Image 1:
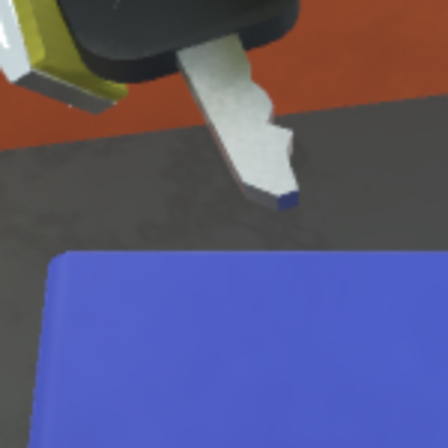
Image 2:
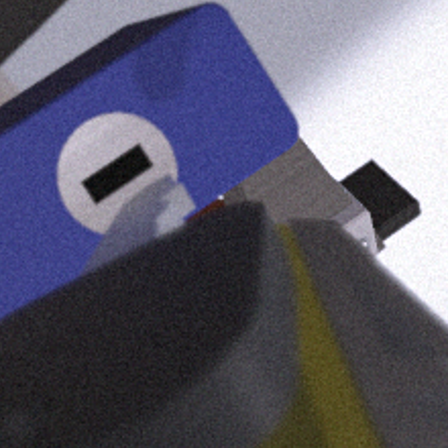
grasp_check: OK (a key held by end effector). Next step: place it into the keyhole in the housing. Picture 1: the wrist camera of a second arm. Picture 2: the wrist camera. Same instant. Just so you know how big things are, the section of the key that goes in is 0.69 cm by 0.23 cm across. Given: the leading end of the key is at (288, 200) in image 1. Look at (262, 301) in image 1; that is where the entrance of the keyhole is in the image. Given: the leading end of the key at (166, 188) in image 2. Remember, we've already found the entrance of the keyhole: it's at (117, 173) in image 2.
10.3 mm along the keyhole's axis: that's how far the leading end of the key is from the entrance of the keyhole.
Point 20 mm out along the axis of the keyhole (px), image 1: (262, 134)
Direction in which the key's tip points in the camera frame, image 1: [0.37, 0.78, -0.50]
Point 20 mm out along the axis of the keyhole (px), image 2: (154, 205)
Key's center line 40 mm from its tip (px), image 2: (51, 428)
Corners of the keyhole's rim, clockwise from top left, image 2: (80, 181), (139, 142), (154, 166), (95, 205)
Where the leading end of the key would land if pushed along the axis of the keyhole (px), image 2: (145, 174)
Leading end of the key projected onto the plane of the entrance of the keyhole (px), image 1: (289, 291)
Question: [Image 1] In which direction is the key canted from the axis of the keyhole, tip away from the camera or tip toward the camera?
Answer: Toward
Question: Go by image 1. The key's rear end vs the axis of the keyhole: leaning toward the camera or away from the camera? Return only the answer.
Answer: Away
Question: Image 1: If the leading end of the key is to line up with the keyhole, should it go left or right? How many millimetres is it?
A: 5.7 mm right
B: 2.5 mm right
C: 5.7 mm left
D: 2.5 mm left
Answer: D
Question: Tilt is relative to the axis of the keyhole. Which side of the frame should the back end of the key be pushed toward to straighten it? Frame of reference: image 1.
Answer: Right
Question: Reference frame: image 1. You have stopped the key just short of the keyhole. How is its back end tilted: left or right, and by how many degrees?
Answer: Left, 22°
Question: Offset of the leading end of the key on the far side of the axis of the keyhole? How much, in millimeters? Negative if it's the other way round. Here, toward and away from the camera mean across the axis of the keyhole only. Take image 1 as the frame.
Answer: -1.7
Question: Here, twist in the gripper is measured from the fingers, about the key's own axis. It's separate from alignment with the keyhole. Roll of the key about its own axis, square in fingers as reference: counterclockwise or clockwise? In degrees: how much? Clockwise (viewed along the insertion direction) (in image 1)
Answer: Counterclockwise, 31 degrees
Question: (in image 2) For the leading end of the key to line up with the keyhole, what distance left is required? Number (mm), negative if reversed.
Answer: 3.1
